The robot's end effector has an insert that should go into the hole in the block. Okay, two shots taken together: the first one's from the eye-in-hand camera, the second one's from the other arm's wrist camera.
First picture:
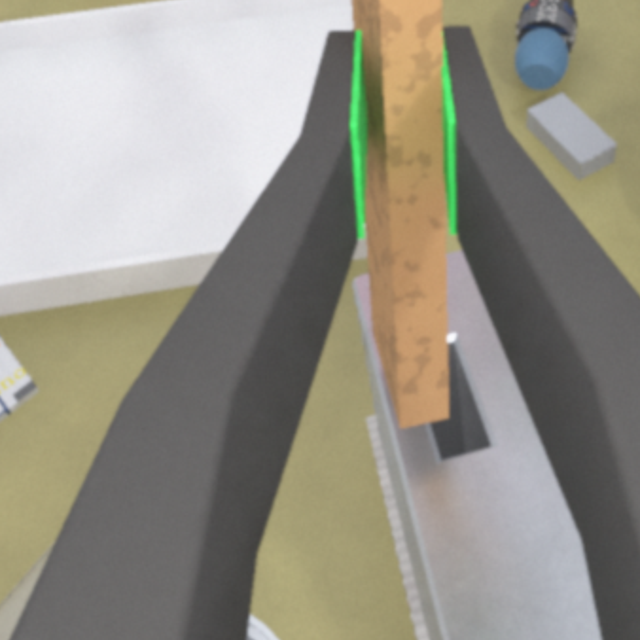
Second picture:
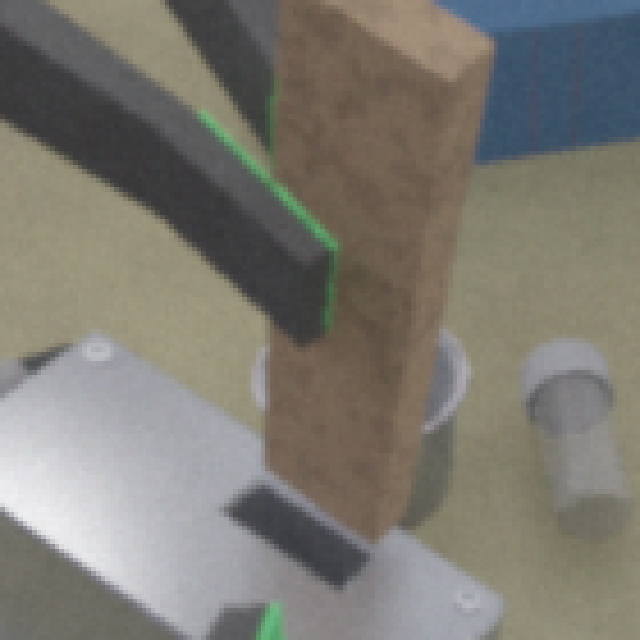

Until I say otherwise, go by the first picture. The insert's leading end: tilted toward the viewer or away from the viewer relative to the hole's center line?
Toward

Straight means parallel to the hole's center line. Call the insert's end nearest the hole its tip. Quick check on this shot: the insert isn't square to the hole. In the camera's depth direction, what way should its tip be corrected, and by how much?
Away from the camera, 5°

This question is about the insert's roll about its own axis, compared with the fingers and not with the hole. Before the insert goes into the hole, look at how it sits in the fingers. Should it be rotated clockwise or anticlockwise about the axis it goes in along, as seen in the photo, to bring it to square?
It should be rotated clockwise.

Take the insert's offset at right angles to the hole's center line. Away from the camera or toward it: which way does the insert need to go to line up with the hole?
toward

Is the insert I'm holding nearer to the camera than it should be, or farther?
It's farther than it should be.

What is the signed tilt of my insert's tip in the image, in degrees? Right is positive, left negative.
-4°

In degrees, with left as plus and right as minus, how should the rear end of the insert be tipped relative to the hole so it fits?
+4°

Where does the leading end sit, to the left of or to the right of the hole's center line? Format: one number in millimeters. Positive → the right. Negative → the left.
-7

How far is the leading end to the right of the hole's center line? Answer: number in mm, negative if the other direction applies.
-7
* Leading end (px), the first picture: (408, 372)
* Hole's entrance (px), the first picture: (447, 393)
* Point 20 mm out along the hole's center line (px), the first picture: (438, 318)
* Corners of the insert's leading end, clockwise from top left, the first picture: (372, 331), (415, 323), (449, 417), (400, 428)
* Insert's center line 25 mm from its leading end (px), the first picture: (404, 265)
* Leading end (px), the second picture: (334, 490)
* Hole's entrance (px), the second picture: (300, 532)
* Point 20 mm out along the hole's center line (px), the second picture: (305, 457)
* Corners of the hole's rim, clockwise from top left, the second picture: (225, 510), (262, 478), (374, 553), (339, 588)
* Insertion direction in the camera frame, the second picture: [-0.19, 0.57, 0.80]
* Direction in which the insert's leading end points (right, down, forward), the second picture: [-0.20, 0.48, 0.85]
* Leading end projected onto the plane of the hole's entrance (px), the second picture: (332, 514)
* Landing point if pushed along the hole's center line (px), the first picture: (411, 395)
